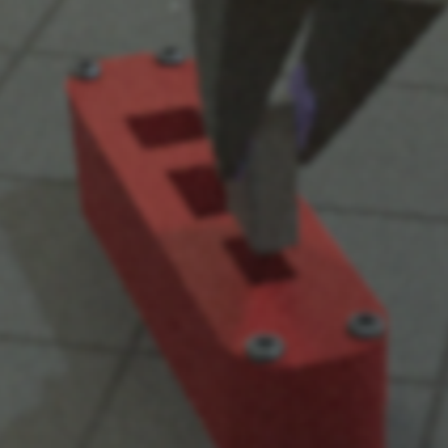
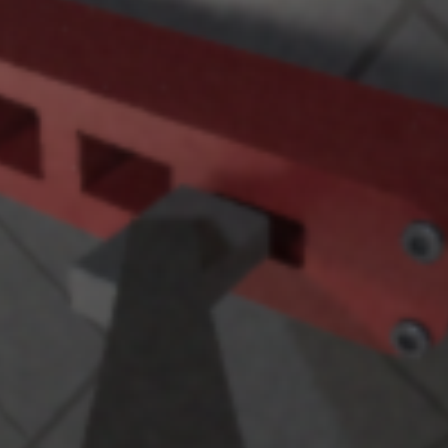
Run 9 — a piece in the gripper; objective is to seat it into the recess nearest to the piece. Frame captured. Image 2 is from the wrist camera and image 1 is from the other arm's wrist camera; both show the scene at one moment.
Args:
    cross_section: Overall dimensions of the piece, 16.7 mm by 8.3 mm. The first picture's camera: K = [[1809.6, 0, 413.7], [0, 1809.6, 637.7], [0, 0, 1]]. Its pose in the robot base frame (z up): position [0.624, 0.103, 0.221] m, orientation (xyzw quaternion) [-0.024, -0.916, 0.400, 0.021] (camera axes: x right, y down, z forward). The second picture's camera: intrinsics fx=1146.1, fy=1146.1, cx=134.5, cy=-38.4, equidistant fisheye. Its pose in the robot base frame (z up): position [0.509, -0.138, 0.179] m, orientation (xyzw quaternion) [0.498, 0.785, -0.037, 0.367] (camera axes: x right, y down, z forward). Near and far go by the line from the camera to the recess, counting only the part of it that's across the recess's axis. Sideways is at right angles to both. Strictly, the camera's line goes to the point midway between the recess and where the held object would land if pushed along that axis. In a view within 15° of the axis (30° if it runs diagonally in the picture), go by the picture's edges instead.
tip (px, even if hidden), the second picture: (224, 220)
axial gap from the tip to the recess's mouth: 3.5 mm
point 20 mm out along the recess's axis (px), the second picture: (181, 295)
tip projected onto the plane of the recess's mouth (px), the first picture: (264, 245)
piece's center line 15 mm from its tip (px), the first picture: (260, 149)
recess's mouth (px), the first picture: (259, 258)
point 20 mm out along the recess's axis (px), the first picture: (254, 154)
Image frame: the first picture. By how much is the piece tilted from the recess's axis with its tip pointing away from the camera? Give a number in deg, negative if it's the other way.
0
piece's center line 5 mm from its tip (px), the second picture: (205, 235)
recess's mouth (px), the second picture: (257, 230)
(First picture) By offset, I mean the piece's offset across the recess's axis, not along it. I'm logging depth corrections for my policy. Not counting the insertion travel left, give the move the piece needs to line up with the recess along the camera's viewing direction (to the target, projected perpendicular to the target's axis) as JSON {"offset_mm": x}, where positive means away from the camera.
{"offset_mm": -4.4}
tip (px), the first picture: (263, 227)
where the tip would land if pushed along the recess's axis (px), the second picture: (236, 209)
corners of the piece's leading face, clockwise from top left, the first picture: (229, 210), (269, 203), (298, 246), (258, 253)
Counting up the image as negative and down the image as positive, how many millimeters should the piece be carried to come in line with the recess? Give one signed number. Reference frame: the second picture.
+4.5 mm
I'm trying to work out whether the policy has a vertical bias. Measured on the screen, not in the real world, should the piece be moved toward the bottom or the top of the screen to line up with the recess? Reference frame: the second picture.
Bottom
